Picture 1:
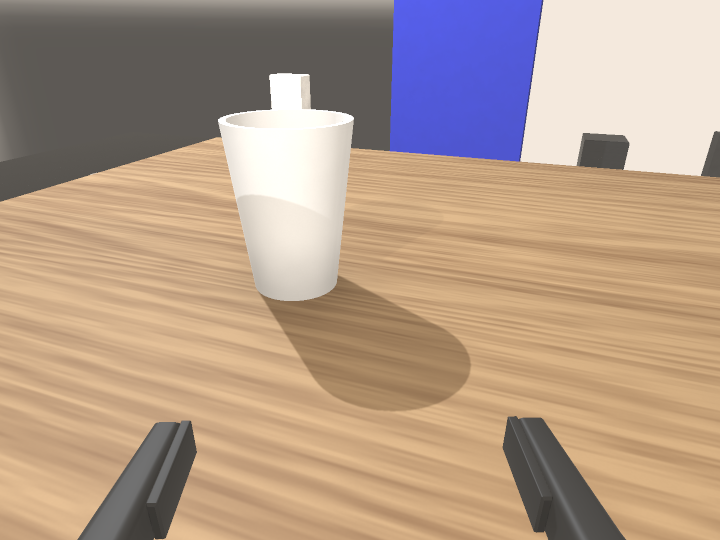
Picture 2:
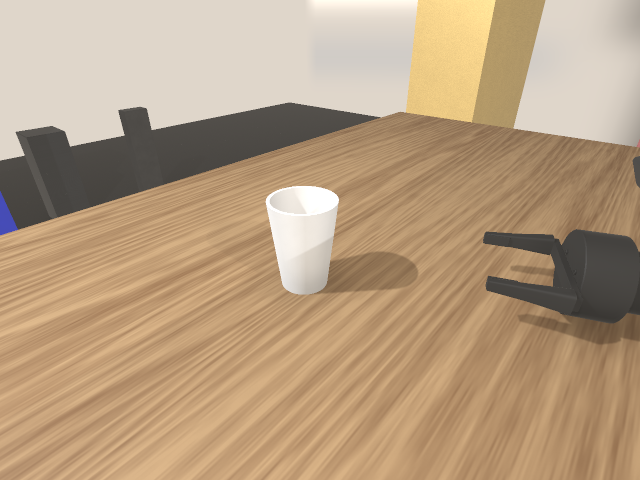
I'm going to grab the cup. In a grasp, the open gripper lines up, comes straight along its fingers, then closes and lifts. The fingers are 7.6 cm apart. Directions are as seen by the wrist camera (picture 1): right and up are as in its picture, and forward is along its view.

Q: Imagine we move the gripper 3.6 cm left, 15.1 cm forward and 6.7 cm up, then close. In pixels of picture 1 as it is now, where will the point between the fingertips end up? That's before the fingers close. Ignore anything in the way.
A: (291, 220)

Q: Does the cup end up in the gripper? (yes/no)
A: yes

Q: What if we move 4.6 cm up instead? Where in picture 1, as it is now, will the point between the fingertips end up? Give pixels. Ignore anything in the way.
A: (350, 246)

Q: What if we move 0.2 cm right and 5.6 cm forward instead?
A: (359, 381)

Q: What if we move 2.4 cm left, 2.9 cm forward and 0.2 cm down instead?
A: (274, 409)

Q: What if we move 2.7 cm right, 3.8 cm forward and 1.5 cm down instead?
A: (436, 441)

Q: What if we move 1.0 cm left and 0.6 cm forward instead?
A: (313, 426)

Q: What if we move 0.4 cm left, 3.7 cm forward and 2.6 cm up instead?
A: (340, 314)

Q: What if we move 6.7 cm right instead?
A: (624, 433)

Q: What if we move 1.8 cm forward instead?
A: (351, 411)
